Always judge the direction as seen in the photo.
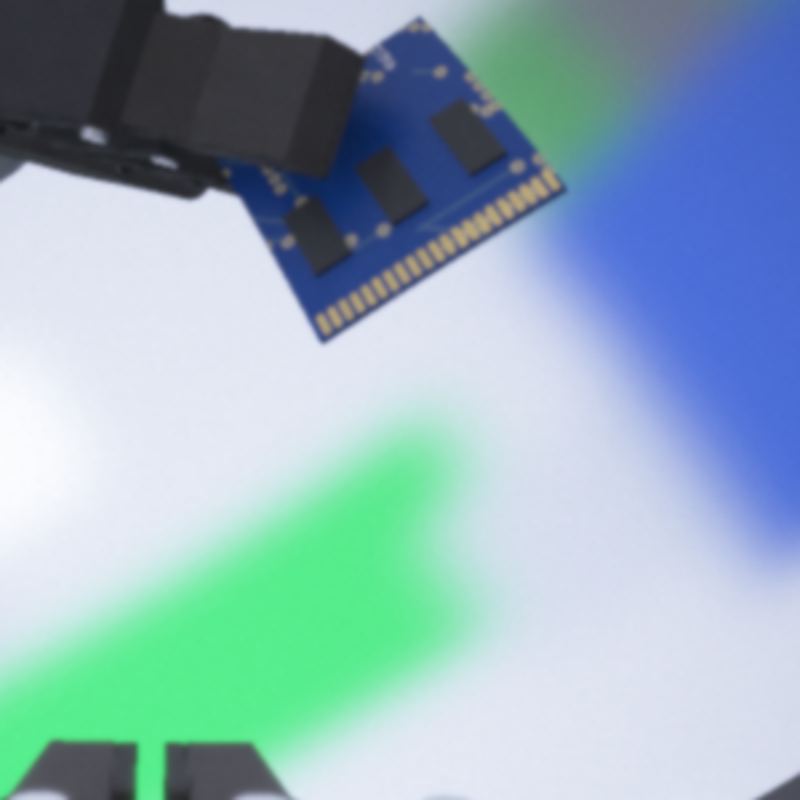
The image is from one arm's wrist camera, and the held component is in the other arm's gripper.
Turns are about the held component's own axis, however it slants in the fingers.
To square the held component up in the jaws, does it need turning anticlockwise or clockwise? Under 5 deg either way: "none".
anticlockwise

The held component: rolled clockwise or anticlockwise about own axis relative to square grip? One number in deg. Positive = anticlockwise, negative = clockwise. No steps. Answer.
-19
